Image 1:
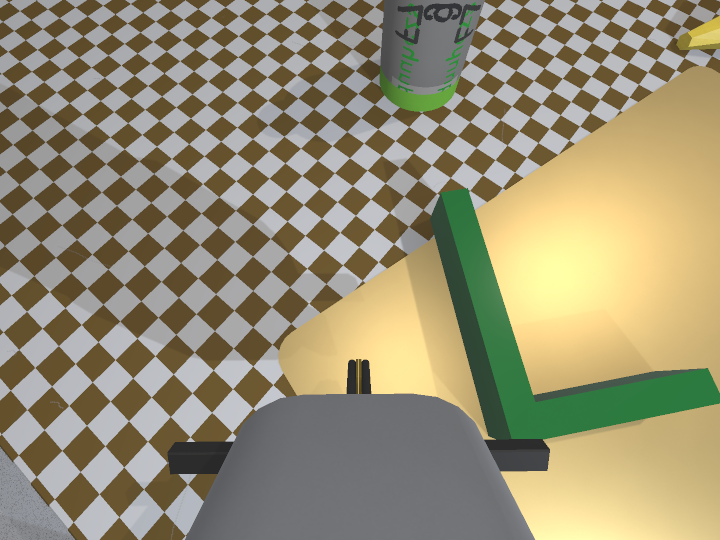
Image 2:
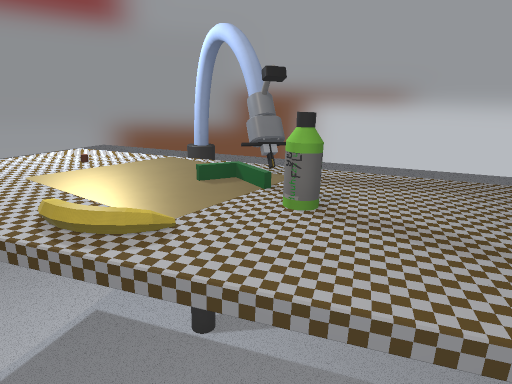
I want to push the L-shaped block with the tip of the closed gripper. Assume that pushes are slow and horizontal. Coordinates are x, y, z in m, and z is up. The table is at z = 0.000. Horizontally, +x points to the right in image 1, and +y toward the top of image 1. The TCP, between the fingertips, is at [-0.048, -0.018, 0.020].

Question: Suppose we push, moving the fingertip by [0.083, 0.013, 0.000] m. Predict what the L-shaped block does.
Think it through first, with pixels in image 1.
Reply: The push goes from [358, 373] to [527, 347].
In image 1, it goes mostly right.
The center of mass is at [526, 343]. Projected to the push's height, it's at [530, 342].
The push's line passes through the center of mass.
Pushing right, through the center of mass, slides it with almost no turn.
Answer: It slides along with almost no turn.
